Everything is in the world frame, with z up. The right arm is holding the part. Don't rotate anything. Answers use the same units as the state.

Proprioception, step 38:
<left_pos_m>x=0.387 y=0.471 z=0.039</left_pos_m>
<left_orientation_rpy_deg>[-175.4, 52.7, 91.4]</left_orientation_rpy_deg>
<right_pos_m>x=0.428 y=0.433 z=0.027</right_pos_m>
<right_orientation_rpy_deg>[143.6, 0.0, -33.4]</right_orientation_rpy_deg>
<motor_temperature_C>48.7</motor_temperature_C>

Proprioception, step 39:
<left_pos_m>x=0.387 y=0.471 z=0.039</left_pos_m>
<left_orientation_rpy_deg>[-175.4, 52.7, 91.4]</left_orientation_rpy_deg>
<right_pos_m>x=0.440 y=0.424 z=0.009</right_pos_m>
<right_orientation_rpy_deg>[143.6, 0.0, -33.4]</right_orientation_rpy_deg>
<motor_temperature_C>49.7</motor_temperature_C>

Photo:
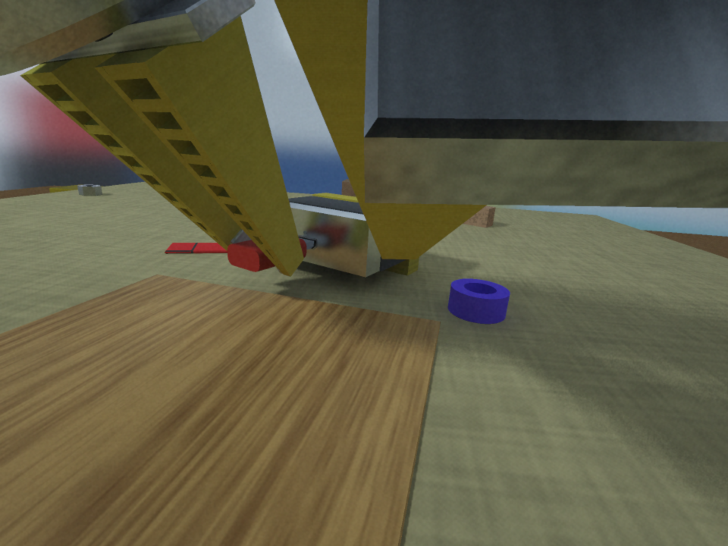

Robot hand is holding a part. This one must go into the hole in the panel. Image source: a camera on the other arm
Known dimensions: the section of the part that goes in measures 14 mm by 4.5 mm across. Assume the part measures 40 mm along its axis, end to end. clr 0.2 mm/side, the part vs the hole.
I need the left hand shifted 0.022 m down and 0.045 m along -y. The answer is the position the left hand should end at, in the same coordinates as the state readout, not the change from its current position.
x=0.387 y=0.426 z=0.017
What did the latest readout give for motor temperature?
49.7 C
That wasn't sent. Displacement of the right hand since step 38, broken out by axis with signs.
x=0.012 y=-0.009 z=-0.018
